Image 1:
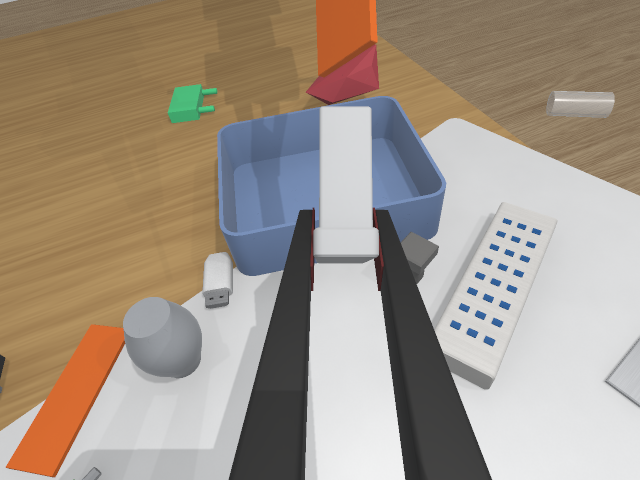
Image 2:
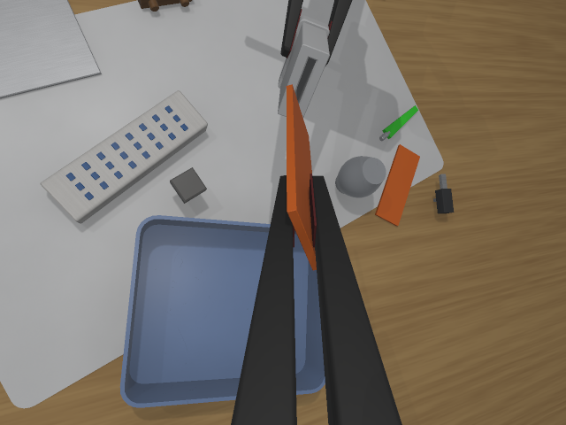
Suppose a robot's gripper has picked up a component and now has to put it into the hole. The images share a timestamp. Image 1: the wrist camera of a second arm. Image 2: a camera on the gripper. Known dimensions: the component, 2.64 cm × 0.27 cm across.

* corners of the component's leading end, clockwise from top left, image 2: x=286, y=85, x=292, y=83, x=308, y=135, x=303, y=137
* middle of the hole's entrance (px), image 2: x=302, y=86
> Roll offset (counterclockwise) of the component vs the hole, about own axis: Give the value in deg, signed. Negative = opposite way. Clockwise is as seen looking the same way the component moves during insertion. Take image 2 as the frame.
37
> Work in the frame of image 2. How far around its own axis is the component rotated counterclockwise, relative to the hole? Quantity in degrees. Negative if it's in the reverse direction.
37
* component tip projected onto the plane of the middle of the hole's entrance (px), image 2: x=298, y=88
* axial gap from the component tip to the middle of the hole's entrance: 24.3 mm
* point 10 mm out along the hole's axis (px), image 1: x=342, y=100
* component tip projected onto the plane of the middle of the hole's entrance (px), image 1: x=345, y=133
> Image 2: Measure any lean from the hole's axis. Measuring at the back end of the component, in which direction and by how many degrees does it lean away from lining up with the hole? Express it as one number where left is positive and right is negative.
-2°
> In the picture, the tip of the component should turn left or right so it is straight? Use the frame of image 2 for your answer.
right
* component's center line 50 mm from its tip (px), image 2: x=301, y=180
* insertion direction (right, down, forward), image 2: [0.03, -0.69, 0.72]
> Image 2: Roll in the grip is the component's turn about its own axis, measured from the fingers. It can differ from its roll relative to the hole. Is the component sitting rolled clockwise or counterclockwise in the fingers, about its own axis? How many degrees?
counterclockwise, 18°
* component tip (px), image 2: x=298, y=112
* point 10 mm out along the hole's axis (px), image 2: x=302, y=95
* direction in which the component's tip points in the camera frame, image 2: [0.00, -0.68, 0.73]
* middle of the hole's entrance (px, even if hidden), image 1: x=342, y=131
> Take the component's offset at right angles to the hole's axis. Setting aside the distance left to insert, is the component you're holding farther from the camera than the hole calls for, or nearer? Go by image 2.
Farther
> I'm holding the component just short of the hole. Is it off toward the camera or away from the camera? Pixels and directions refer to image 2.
It's off away from the camera.
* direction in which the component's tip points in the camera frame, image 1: [0.03, 1.00, -0.07]
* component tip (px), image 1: x=345, y=60
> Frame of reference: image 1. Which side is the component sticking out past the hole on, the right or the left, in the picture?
right
